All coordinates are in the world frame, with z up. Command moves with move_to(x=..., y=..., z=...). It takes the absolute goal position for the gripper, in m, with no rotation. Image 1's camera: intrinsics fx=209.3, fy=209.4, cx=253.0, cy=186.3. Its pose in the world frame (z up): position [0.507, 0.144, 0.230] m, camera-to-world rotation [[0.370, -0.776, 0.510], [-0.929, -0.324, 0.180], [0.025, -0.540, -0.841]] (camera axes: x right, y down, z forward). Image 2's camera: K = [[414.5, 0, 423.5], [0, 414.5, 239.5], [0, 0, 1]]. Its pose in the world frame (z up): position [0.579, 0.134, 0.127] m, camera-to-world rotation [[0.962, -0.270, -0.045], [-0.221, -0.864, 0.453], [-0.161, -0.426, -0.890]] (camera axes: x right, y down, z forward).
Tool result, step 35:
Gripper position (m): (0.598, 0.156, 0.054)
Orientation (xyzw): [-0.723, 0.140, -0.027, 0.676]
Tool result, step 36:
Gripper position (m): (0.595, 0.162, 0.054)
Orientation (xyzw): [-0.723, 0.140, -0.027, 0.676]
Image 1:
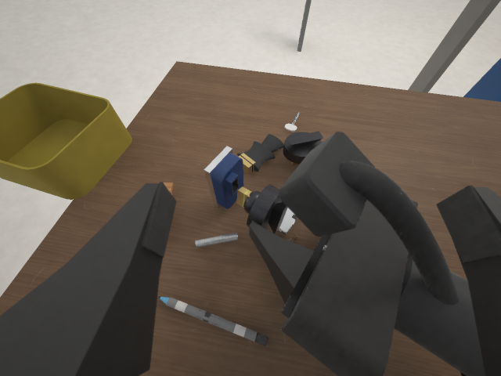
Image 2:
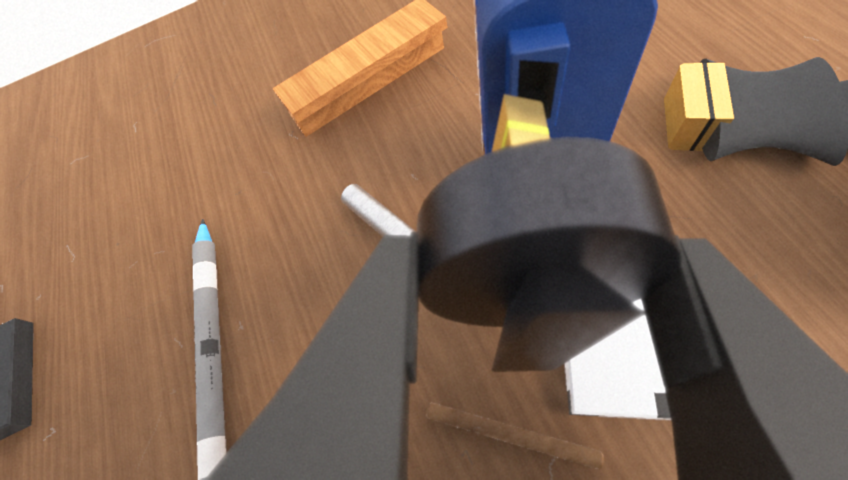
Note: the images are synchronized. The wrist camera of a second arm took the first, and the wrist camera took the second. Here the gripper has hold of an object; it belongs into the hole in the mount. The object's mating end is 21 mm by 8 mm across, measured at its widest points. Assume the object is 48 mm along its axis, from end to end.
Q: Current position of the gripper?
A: (0.595, 0.162, 0.054)

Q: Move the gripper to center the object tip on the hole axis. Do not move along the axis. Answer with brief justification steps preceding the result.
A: Now at (0.595, 0.162, 0.054)
Move by (0.006, -0.001, 0.000)
x: 0.595 + 0.006 = 0.601
y: 0.162 - 0.001 = 0.161
z: 0.054 + 0.000 = 0.054
Final answer: move_to(x=0.601, y=0.161, z=0.054)
